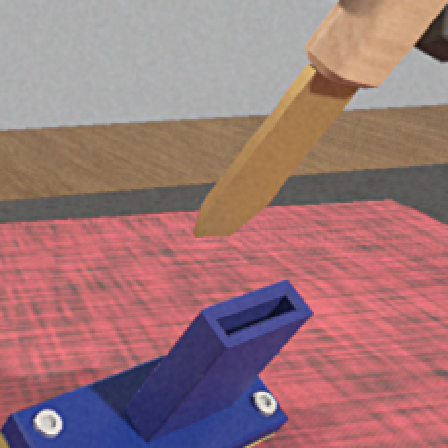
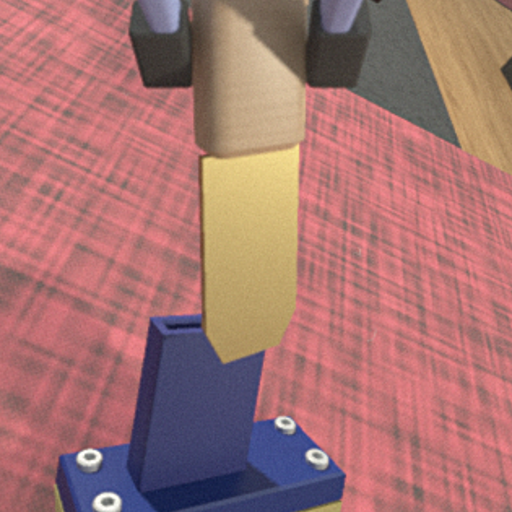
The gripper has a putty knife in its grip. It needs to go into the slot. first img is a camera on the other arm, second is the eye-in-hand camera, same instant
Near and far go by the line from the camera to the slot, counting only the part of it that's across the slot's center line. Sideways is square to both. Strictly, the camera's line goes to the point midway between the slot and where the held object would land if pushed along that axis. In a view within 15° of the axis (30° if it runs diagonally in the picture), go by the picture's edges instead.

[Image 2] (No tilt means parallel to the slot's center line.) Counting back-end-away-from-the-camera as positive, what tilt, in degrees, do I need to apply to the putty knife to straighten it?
11.2 degrees
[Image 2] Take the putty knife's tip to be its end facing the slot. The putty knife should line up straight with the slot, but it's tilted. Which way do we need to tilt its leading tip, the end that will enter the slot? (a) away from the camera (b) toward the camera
b
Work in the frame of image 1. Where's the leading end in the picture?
(211, 234)
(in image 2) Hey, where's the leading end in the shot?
(250, 352)
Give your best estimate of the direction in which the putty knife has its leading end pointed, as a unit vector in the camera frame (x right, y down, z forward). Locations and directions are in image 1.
[-0.55, 0.75, 0.36]
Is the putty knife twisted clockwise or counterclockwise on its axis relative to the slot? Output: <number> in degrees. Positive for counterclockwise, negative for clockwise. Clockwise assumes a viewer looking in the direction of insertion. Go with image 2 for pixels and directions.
-0.6
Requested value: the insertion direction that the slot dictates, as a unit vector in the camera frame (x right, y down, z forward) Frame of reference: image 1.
[-0.44, 0.69, 0.58]
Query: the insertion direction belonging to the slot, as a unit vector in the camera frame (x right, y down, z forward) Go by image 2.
[-0.16, 0.99, 0.04]
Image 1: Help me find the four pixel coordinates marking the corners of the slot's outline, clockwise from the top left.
(217, 317), (287, 292), (298, 306), (228, 333)
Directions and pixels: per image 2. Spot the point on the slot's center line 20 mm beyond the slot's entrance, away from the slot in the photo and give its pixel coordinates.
(224, 238)
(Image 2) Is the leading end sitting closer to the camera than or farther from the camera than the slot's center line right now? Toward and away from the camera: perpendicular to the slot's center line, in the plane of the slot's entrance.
Closer
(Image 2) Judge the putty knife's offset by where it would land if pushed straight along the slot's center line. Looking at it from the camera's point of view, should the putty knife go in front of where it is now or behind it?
behind
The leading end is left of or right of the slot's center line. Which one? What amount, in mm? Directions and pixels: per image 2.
Right, 9.6 mm
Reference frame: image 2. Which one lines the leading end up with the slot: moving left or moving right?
Left
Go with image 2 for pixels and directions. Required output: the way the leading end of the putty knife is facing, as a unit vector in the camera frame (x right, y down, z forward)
[0.00, 0.98, 0.22]
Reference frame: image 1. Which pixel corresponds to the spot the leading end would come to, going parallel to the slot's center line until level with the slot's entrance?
(207, 240)
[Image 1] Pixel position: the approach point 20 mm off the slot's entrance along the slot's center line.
(311, 249)
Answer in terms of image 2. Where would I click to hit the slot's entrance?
(211, 321)
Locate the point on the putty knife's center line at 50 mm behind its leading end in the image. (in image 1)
(358, 46)
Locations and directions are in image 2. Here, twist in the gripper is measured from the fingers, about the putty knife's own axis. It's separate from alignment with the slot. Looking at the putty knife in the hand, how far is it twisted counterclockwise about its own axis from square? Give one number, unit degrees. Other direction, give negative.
28.4
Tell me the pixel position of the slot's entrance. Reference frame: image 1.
(259, 311)
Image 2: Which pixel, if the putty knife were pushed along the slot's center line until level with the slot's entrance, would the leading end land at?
(249, 361)
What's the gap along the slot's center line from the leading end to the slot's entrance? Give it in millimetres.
1.8 mm
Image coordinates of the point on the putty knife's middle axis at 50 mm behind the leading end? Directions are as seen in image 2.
(250, 115)
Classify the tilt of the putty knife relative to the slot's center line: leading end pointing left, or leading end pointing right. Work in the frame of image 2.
Right
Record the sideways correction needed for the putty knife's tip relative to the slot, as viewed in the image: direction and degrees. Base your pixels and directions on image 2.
Left, 8.8°
